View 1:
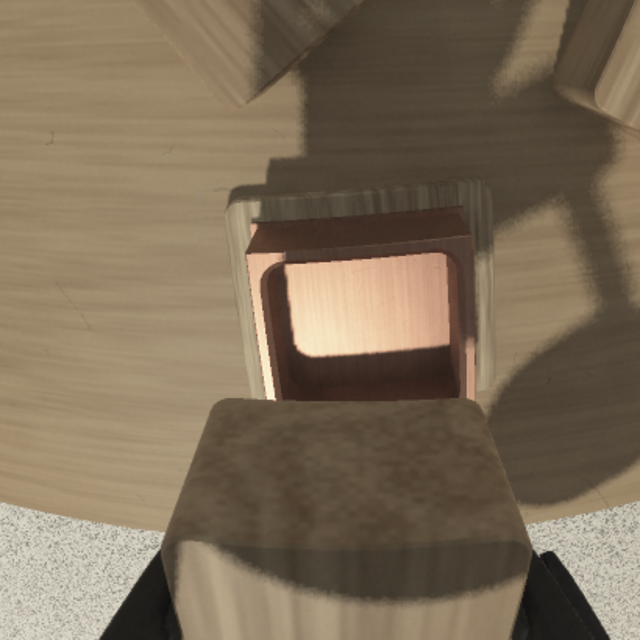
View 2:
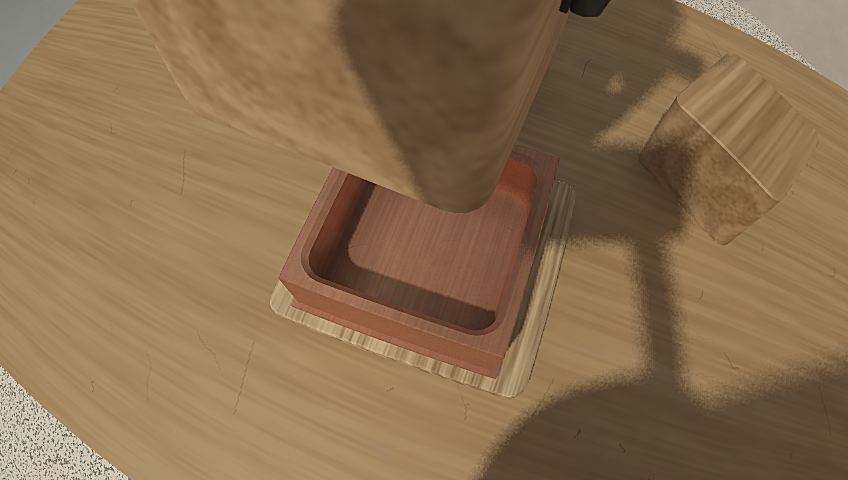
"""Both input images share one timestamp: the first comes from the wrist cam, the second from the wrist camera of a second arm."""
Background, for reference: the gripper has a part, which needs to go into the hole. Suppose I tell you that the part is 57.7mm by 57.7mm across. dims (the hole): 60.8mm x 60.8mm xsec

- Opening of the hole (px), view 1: (367, 346)
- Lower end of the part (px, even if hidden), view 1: (346, 498)
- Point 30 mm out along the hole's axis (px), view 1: (370, 394)
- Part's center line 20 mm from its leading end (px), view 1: (346, 558)
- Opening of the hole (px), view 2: (427, 213)
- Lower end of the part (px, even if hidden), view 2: (389, 42)
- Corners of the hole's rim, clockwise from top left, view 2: (375, 115), (542, 165), (492, 335), (299, 268)
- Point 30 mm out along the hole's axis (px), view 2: (428, 160)
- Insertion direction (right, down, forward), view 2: [-0.01, 0.40, 0.92]
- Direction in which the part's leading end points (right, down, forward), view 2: [-0.01, 0.40, 0.92]
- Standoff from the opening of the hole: 71.7 mm
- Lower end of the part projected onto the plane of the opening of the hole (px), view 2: (403, 214)
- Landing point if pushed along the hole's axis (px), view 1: (346, 355)
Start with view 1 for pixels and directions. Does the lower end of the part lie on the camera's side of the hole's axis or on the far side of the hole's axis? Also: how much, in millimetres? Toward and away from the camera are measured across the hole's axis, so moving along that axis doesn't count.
3.4 mm to the far side
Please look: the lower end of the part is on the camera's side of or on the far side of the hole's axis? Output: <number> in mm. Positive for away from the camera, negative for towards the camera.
3.4
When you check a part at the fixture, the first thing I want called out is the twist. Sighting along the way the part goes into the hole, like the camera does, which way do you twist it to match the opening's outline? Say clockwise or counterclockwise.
counterclockwise
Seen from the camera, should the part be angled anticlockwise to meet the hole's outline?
Yes
